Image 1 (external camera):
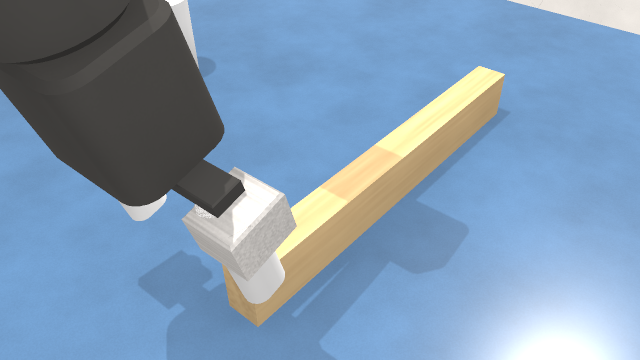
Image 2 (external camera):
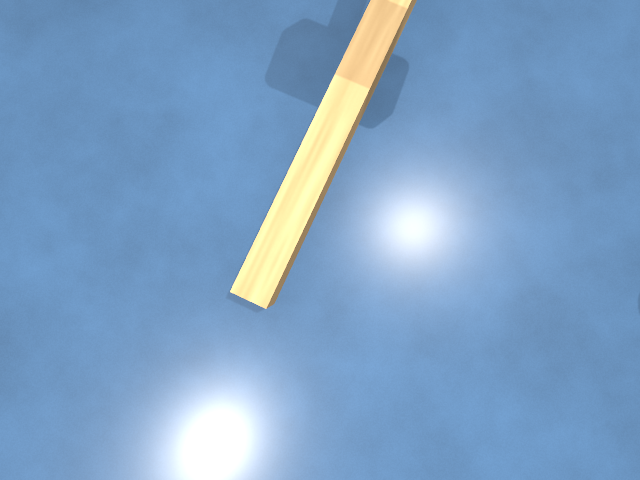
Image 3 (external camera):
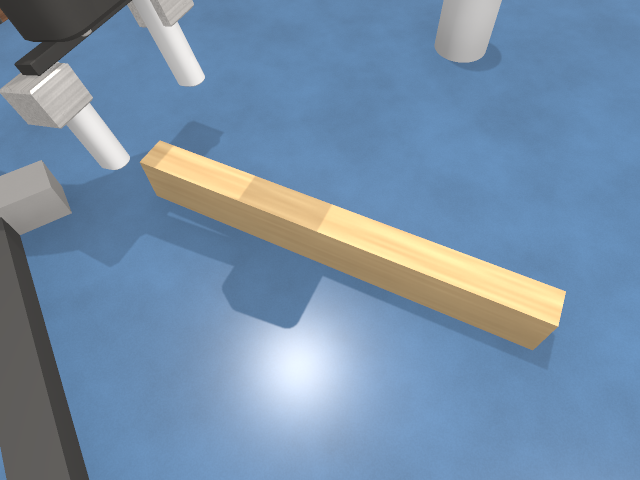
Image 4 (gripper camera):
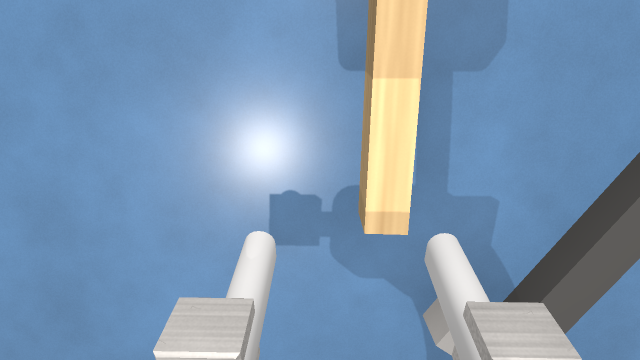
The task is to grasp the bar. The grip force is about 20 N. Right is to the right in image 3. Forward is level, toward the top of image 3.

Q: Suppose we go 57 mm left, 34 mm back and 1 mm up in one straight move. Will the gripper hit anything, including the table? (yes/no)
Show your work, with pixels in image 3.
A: Path of the gripper's tip: (156, 118) to (38, 163)
Height above the table: 40 mm to 41 mm
Nothing is in the way.
Answer: no
